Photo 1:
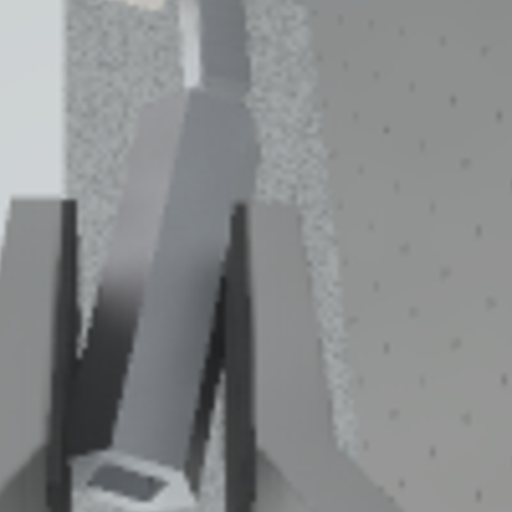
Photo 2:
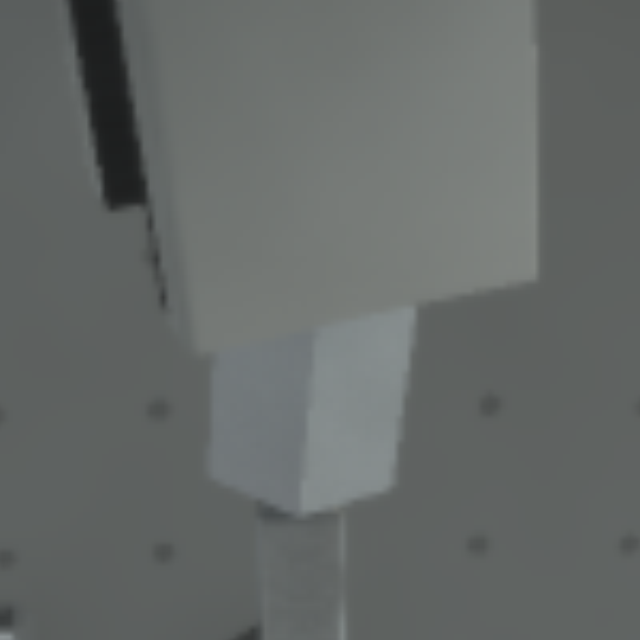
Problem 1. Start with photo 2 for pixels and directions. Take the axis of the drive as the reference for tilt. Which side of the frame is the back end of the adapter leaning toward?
Right
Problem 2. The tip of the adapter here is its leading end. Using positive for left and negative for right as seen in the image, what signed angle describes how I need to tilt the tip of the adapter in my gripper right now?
-4°
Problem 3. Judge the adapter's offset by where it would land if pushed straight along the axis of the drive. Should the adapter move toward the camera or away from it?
away
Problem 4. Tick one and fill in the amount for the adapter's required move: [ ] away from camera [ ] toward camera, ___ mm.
Away from camera, 2.4 mm
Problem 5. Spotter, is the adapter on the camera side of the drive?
Yes
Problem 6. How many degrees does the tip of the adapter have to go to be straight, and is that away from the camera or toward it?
12°, toward the camera
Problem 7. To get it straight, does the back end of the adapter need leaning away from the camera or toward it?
Away from the camera
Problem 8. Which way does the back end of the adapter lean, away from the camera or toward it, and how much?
Toward the camera, 12 degrees.
